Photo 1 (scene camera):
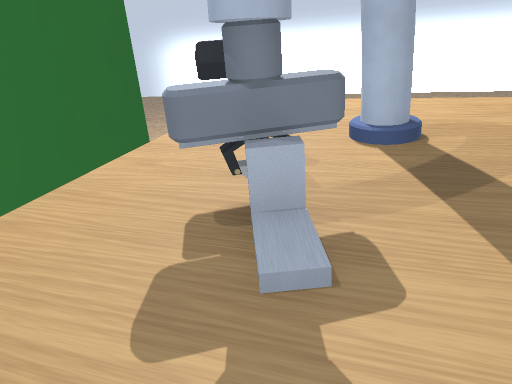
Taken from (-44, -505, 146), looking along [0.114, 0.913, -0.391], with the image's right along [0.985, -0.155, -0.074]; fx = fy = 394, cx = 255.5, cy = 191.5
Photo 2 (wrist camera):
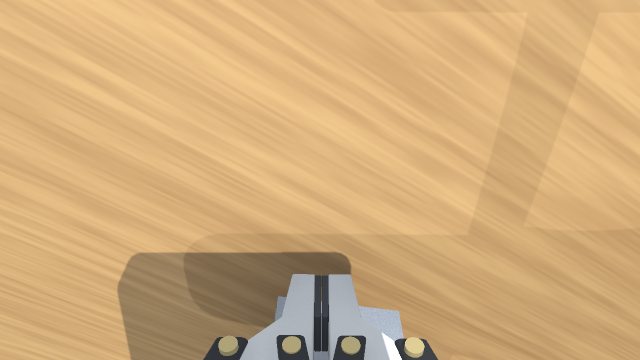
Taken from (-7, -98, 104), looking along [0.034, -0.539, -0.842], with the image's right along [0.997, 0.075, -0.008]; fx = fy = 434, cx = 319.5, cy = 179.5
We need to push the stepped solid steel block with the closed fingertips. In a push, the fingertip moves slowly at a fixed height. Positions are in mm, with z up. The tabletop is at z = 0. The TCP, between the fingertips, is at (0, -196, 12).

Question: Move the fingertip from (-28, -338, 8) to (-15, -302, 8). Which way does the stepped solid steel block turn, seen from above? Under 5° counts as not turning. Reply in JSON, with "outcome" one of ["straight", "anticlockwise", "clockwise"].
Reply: {"outcome": "straight"}
